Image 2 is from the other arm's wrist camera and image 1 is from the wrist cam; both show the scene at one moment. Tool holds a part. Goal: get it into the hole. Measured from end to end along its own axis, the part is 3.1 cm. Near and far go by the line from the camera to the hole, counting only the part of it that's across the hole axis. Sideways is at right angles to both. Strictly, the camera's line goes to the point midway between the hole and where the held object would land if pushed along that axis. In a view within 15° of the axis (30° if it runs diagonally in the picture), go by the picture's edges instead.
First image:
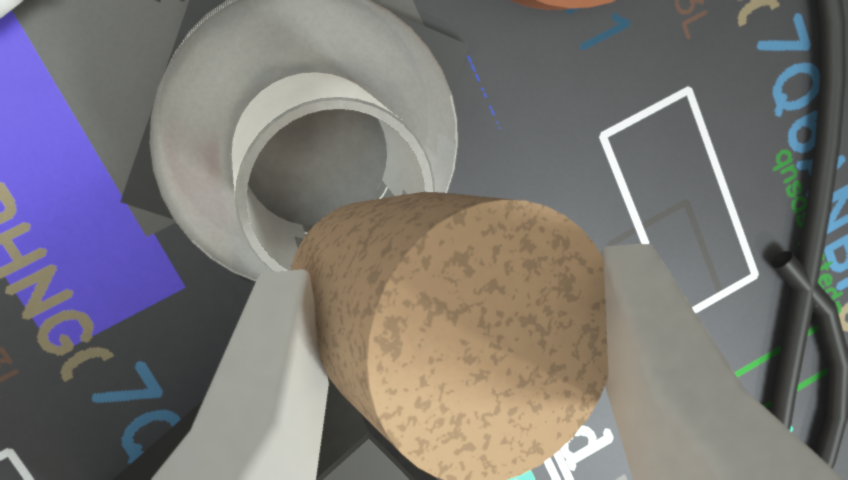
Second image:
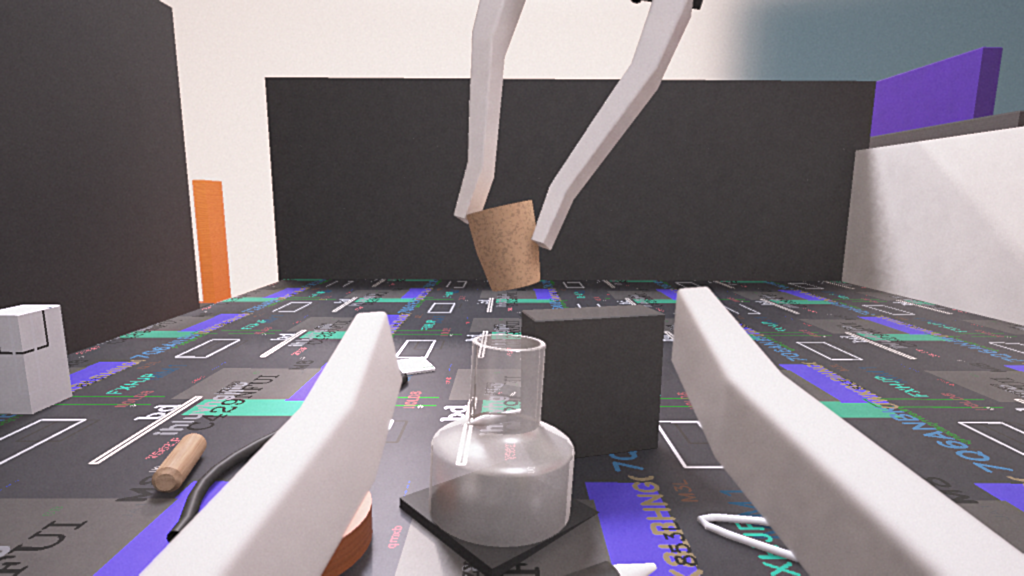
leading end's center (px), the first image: [366, 281]
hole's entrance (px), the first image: [337, 198]
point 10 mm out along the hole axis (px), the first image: [347, 216]
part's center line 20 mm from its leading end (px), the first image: [442, 316]
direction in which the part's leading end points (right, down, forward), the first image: [-0.45, -0.14, 0.88]
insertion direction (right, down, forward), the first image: [-0.22, -0.28, 0.94]
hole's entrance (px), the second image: [509, 341]
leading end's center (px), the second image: [516, 285]
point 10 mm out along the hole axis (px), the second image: [510, 316]
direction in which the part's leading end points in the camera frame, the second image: [0.21, 0.97, 0.12]
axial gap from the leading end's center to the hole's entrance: 22.1 mm
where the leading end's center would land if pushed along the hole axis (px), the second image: [512, 339]
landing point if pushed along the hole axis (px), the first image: [342, 231]

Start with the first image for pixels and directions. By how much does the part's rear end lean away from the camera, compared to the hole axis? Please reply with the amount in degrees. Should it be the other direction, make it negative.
-1

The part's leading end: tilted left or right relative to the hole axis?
left

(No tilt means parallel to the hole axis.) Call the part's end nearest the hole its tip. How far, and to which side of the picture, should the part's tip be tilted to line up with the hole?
16° to the right

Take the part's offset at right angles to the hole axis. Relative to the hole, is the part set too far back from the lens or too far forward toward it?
Too far back from the lens, 4.8 mm.

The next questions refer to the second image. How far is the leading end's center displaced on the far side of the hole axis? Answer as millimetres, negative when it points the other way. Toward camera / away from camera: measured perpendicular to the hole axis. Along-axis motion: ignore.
4.8

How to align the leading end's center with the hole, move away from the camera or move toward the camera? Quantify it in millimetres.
4.8 mm toward

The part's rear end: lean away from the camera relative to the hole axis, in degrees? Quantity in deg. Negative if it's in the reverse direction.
-1
